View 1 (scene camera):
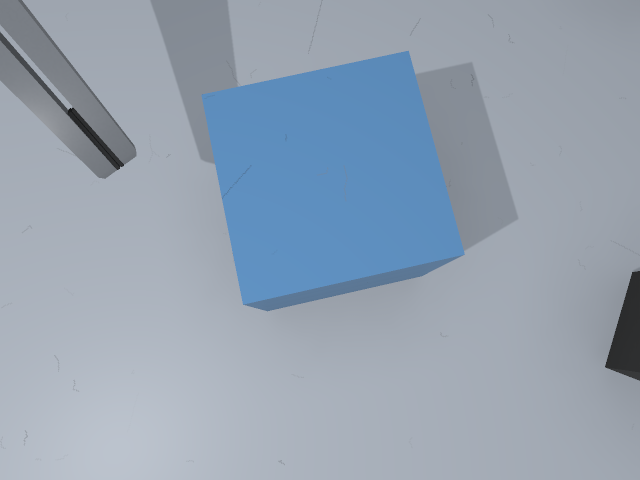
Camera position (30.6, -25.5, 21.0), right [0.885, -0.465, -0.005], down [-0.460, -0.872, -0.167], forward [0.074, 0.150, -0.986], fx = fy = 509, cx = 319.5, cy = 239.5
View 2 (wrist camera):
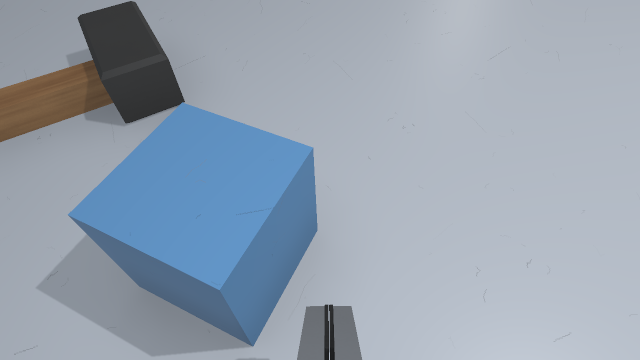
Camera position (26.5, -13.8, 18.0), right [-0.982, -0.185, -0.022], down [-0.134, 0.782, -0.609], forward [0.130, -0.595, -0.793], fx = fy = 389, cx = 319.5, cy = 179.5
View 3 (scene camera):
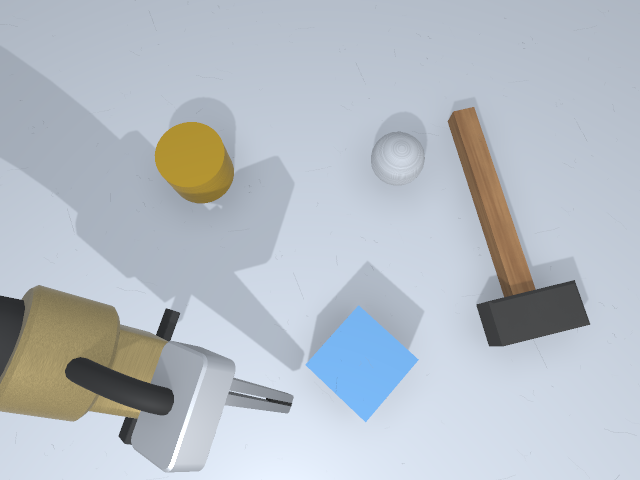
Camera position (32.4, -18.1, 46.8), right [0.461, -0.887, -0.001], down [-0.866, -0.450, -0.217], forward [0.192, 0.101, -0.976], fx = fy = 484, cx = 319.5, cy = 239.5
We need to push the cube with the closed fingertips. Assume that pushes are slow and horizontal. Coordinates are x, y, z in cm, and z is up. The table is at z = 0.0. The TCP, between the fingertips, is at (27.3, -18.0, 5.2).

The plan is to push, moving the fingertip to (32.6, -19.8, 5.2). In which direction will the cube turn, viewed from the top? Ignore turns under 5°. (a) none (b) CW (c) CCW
b
